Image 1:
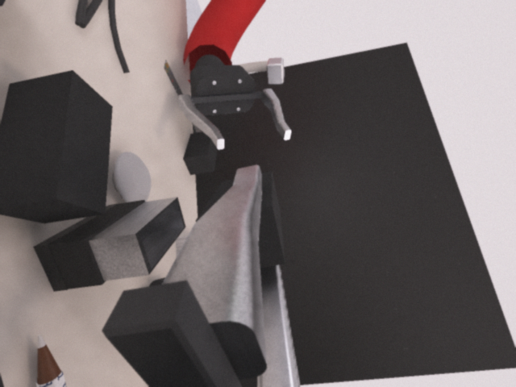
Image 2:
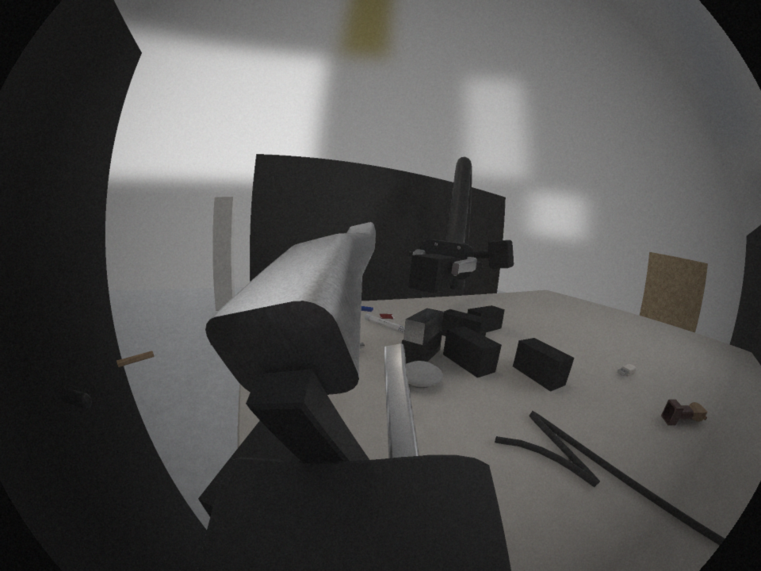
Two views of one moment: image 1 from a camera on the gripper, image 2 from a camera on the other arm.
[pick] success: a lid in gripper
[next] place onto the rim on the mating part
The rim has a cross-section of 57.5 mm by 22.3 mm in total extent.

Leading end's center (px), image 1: [218, 220]
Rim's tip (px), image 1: [165, 229]
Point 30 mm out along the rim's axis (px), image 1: [215, 222]
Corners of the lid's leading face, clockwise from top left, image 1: [221, 181], [232, 220], [212, 275], [194, 220]
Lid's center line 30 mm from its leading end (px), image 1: [270, 210]
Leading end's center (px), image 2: [431, 286]
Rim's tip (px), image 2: [426, 315]
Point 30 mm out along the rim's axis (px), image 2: [428, 288]
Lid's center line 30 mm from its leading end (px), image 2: [435, 259]
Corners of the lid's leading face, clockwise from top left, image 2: [408, 287], [430, 280], [452, 285], [433, 293]
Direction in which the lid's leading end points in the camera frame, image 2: [-0.10, 0.97, 0.21]
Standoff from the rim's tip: 33 mm
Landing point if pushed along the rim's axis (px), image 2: [428, 314]
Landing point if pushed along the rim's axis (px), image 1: [162, 228]

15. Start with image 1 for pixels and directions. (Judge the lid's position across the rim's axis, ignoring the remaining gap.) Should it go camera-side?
No.

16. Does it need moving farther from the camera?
Yes.

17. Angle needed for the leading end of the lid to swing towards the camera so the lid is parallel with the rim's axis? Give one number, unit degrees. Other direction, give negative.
+1

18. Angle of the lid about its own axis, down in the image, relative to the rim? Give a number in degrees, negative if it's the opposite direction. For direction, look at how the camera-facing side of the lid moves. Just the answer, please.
+1

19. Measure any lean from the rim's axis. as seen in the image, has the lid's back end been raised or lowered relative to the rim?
it's been raised.

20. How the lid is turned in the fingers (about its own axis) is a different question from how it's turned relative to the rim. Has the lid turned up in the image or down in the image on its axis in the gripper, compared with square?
Up

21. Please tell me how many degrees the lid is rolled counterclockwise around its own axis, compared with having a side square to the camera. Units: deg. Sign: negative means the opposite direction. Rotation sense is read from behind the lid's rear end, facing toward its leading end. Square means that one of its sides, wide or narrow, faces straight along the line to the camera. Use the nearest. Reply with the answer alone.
+21
